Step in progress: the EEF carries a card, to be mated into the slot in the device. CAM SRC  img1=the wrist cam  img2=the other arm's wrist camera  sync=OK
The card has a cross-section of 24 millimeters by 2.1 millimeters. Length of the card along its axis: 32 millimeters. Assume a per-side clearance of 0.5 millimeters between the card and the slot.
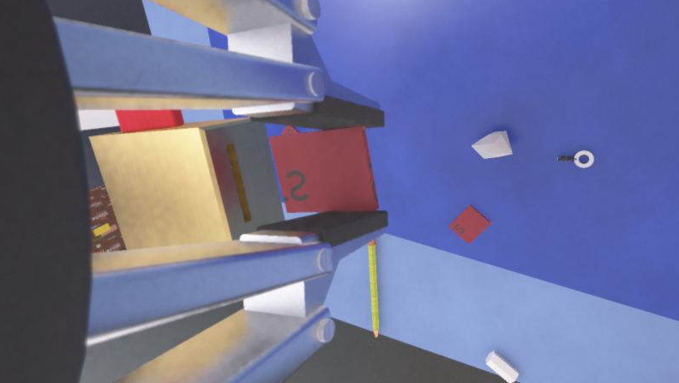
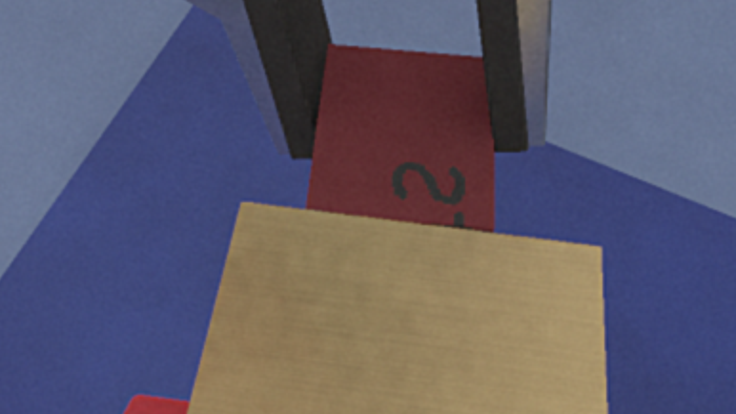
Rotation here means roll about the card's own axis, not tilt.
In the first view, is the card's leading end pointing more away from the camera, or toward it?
away
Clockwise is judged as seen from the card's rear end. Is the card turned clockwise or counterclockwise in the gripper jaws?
counterclockwise
